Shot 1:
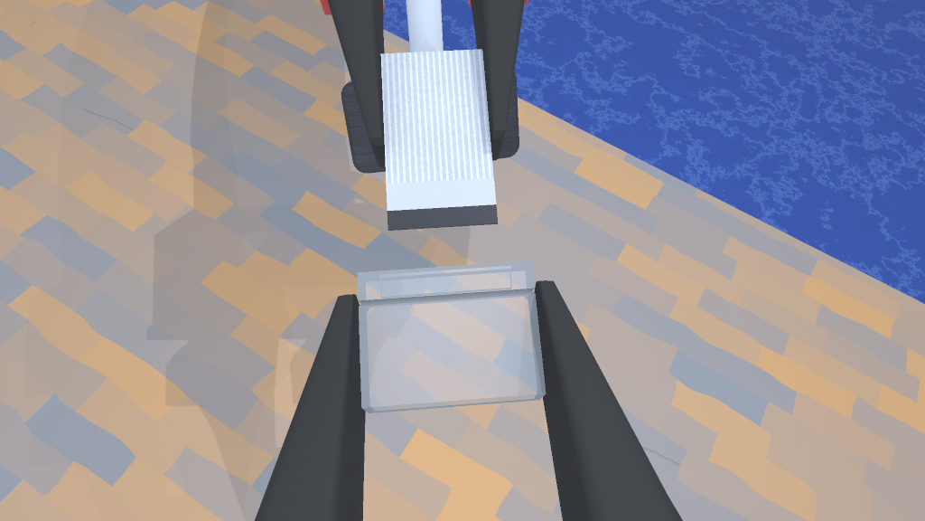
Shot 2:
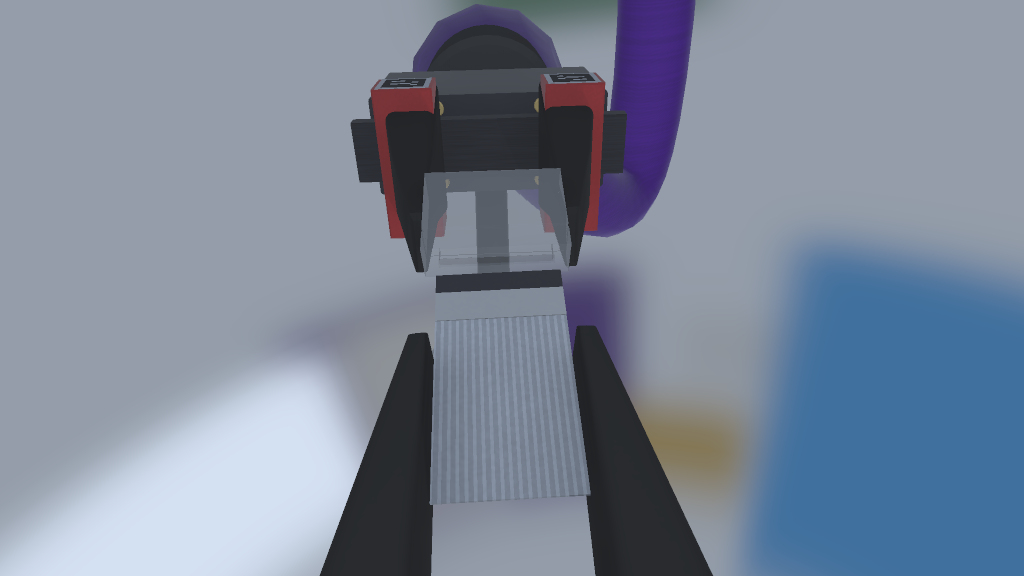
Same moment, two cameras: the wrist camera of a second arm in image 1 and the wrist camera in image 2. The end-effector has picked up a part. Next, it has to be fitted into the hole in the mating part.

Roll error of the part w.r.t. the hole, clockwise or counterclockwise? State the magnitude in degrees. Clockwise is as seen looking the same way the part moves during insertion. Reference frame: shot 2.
Counterclockwise, 1 degree

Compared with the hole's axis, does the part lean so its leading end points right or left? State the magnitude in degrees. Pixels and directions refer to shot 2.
0 degrees

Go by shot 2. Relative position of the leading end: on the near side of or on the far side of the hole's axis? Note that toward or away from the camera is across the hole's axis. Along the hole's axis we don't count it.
Near side

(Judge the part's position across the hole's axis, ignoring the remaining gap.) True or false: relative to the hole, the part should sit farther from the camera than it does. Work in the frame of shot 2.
True

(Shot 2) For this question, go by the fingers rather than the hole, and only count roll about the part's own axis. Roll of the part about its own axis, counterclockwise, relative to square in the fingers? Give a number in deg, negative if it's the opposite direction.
0

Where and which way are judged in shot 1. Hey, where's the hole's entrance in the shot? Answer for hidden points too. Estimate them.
(445, 271)

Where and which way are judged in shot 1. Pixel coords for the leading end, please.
(443, 226)

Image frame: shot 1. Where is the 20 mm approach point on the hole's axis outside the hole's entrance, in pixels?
(438, 170)

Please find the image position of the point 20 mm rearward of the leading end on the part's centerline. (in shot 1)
(437, 138)

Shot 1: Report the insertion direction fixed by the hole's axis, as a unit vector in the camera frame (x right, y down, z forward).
[0.07, 0.97, -0.22]

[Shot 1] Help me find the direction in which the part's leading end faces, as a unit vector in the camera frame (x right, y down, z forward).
[0.07, 0.97, -0.22]

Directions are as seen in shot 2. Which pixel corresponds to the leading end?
(498, 274)

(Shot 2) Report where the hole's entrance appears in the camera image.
(496, 260)

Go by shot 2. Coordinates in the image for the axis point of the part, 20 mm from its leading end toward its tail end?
(503, 369)

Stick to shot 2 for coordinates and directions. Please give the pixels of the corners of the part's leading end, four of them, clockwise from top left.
(436, 275), (560, 269), (560, 272), (436, 279)

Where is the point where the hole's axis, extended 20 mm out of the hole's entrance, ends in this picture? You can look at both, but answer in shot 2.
(500, 341)

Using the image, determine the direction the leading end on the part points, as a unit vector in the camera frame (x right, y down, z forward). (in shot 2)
[-0.06, -0.80, 0.60]

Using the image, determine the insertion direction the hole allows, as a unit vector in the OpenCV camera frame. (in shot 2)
[-0.05, -0.79, 0.60]

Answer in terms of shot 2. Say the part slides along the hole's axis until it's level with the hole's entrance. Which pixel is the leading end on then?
(496, 227)

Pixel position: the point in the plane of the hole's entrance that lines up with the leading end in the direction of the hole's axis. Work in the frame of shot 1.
(447, 281)

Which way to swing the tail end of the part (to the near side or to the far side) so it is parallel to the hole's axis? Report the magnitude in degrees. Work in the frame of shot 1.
0 degrees
